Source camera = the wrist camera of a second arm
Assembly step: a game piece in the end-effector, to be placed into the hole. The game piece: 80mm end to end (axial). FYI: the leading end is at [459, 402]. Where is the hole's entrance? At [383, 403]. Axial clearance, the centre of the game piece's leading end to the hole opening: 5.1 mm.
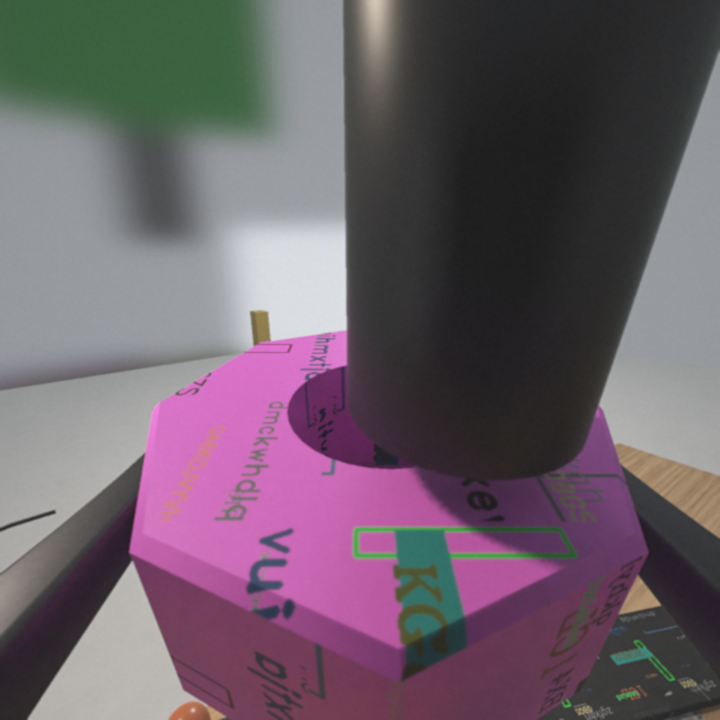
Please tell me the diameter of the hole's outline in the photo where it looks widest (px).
195 px
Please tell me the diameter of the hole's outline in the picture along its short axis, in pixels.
106 px
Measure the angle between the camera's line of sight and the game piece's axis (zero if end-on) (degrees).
59 deg
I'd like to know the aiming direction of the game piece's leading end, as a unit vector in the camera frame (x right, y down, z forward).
[-0.01, 0.90, 0.44]
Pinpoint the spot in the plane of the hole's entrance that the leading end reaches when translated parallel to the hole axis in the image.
[454, 436]
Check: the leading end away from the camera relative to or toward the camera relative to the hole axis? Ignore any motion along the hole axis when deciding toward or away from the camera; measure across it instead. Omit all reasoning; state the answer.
toward
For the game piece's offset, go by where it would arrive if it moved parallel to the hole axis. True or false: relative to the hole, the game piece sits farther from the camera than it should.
False
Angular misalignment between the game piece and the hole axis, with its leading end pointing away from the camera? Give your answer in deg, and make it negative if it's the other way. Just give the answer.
0
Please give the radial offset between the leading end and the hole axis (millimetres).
12 mm
